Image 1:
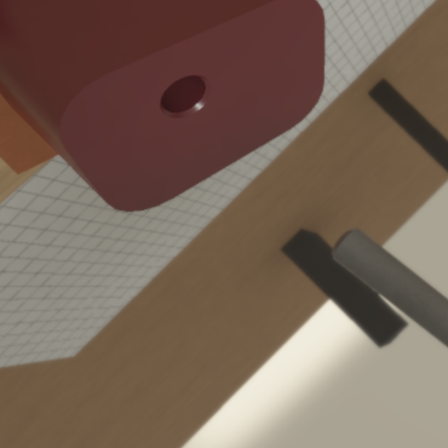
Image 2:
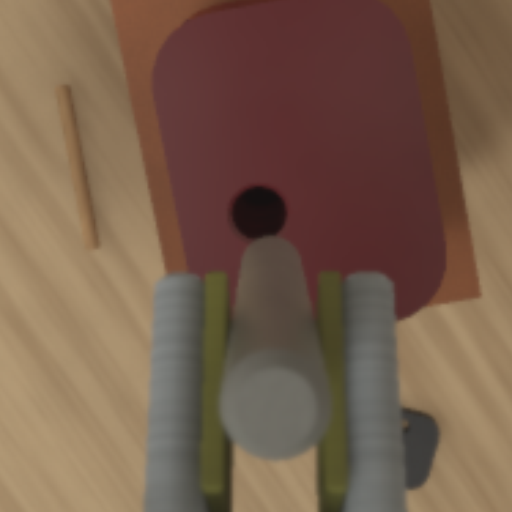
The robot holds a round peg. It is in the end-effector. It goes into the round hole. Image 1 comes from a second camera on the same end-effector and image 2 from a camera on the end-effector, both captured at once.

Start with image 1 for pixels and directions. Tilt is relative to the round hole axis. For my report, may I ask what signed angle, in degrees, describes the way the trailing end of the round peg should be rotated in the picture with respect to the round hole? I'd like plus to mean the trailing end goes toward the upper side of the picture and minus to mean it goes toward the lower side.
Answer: -6.7°
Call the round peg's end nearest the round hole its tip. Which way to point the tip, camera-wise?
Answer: Away from the camera.
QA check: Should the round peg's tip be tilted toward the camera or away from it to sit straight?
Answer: The tip should be tilted 3.9° away from the camera.
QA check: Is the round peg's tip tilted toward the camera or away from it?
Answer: The tip is tilted 3.9° toward the camera.
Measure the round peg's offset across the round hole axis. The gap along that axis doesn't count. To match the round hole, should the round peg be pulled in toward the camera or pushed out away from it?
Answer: Pulled in
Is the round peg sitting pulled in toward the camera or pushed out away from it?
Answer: Pushed out away from the camera, 3.2 mm.
